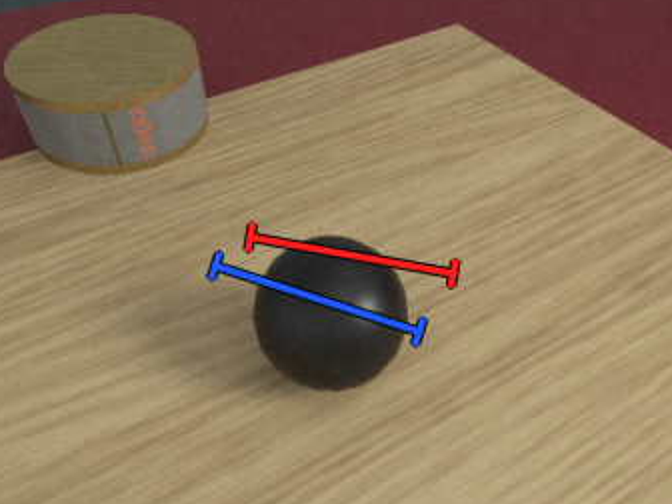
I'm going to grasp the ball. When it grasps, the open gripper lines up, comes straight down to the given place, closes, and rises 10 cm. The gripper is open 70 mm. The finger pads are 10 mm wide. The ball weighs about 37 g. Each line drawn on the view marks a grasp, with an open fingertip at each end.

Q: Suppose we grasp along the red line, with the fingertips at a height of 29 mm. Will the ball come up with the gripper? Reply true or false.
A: false
